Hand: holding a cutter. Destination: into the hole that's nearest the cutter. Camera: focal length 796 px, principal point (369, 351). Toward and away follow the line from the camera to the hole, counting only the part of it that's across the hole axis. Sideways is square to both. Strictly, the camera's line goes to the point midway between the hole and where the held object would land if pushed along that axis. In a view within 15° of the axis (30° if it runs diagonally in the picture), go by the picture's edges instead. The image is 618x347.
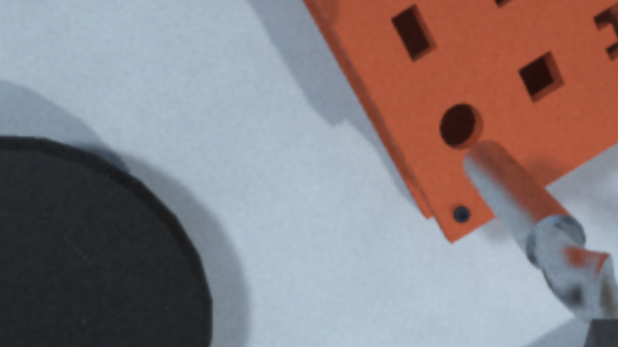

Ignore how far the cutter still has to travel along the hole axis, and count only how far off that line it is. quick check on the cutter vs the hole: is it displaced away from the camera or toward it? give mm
toward the camera, 1.3 mm

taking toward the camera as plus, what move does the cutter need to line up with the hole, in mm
-1.3 mm

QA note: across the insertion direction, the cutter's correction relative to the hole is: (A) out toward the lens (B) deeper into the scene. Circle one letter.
B

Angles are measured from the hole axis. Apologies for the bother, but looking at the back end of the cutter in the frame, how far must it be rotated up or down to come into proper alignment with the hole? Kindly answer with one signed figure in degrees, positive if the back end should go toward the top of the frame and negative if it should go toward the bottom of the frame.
+7°

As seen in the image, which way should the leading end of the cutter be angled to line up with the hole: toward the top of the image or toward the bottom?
bottom

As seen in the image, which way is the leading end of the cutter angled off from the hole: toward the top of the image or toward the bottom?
top

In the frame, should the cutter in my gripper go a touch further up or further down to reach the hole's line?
up
